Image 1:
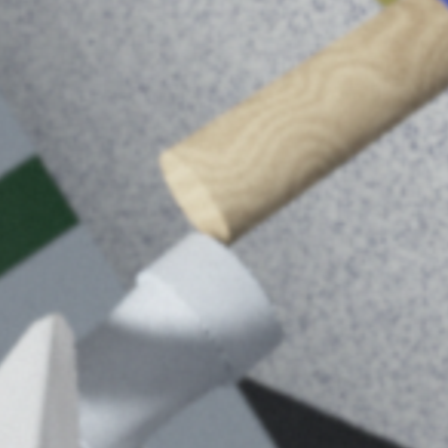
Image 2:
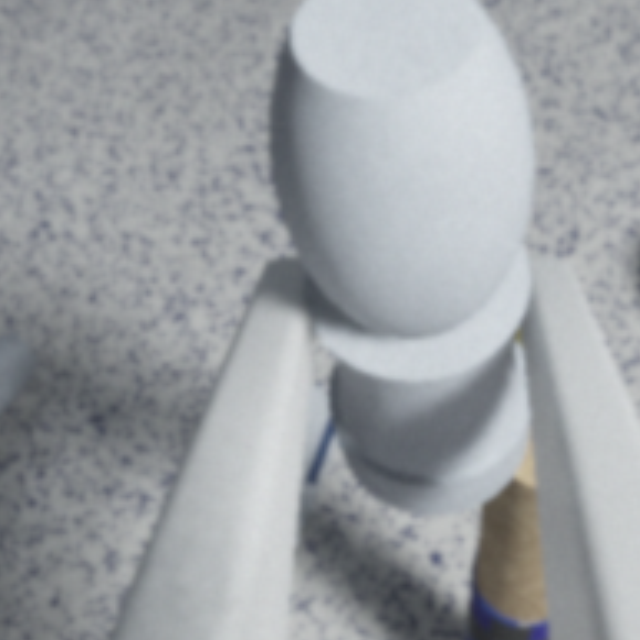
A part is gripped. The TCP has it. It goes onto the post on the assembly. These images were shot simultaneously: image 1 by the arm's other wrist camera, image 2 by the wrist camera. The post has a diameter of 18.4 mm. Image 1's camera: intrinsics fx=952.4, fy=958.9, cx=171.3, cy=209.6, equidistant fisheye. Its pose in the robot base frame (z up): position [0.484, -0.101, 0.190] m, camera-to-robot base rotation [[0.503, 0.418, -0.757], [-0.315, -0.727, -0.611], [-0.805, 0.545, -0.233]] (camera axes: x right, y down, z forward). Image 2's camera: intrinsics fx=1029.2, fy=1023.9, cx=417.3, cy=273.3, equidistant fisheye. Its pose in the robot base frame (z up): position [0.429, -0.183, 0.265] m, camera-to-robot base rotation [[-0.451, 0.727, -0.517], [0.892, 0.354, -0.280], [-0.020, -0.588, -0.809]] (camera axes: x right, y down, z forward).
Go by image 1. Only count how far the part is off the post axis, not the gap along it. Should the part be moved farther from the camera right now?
No
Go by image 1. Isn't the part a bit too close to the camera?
No
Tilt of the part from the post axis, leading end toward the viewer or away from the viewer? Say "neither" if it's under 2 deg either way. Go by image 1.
Away
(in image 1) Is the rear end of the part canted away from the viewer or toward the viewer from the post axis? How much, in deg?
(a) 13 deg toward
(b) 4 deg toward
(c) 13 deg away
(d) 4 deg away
b
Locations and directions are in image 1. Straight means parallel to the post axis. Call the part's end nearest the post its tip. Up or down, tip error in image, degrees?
Up 3°
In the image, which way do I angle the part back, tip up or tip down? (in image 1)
Tip down
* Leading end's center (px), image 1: (235, 289)
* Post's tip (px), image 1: (194, 201)
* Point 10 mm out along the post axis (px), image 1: (144, 235)
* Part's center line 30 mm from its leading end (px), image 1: (94, 405)
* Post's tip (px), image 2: (561, 426)
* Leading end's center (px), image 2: (434, 426)
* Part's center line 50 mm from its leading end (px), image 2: (405, 188)
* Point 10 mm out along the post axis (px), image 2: (569, 387)
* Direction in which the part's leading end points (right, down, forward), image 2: [0.06, 0.52, 0.85]
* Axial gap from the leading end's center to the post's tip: 1.9 mm
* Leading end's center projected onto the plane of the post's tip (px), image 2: (434, 433)
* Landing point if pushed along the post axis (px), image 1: (244, 283)
